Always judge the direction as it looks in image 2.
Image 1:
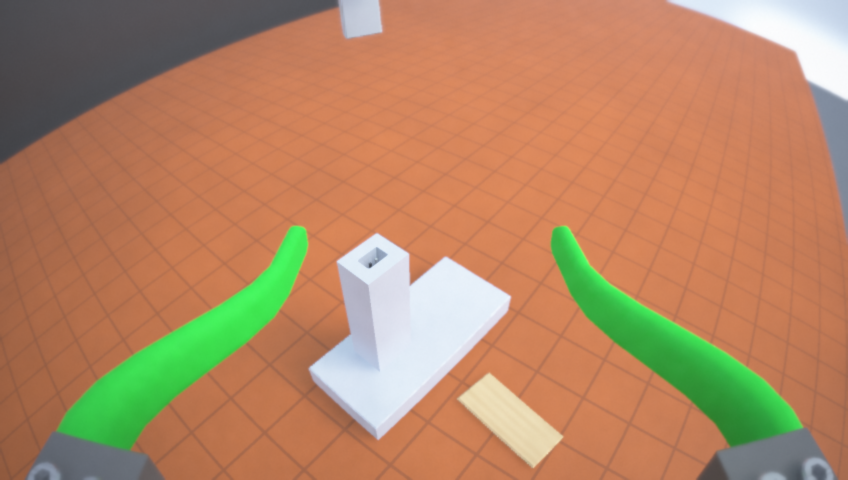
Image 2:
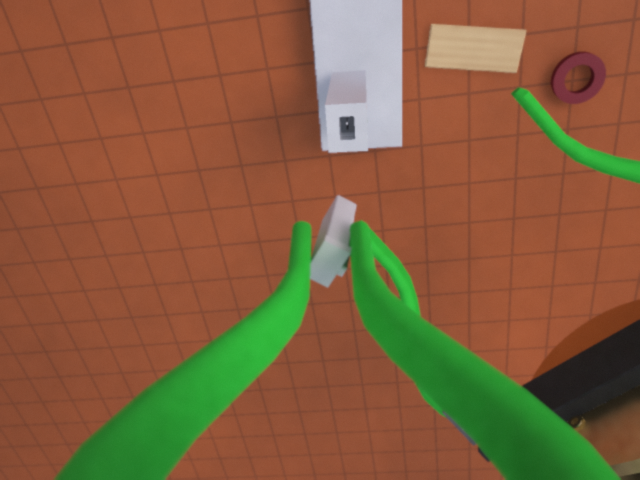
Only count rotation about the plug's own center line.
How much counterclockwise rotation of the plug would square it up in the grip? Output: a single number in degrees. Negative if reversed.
27
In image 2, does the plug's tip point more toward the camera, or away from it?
away
